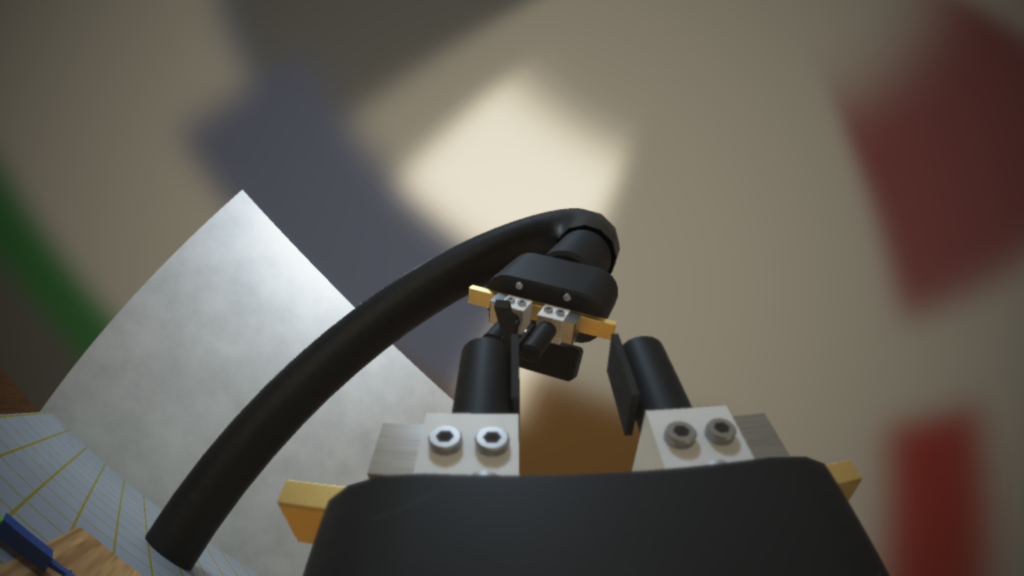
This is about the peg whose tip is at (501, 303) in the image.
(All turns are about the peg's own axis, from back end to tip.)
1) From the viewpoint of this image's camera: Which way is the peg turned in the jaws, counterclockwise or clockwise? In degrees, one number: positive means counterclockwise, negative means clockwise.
10

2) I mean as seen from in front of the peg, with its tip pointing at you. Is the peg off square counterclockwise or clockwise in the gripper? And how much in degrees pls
10° counterclockwise

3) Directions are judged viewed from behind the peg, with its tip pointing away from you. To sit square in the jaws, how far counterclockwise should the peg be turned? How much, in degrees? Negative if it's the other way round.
10
